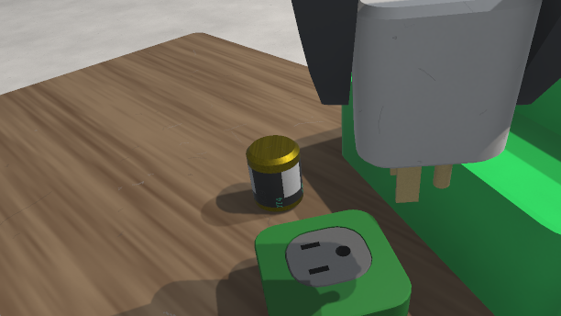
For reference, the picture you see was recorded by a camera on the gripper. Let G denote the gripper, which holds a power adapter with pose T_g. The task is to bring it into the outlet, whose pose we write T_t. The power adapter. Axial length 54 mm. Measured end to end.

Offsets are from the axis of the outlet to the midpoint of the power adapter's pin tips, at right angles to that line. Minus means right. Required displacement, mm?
29 mm
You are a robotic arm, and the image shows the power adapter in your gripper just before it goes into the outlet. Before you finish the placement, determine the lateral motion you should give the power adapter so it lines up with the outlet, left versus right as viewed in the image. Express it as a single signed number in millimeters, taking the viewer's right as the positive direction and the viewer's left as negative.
-29 mm
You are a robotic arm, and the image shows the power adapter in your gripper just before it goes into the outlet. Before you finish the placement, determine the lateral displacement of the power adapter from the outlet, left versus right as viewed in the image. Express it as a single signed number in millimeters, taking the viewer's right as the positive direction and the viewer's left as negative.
+29 mm
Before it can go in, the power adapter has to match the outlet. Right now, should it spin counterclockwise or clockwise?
counterclockwise
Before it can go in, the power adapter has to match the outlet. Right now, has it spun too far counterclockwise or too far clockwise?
clockwise
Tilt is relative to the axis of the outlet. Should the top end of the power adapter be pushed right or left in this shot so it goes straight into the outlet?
Right.
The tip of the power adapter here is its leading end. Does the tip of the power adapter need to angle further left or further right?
Further left
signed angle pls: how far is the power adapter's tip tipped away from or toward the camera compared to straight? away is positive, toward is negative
+3°
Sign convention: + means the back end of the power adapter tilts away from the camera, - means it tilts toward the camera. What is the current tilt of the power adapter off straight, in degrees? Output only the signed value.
-3
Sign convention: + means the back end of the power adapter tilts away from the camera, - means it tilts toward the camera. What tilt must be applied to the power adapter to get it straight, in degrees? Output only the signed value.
+3
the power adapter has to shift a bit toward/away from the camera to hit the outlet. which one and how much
away, 5 mm
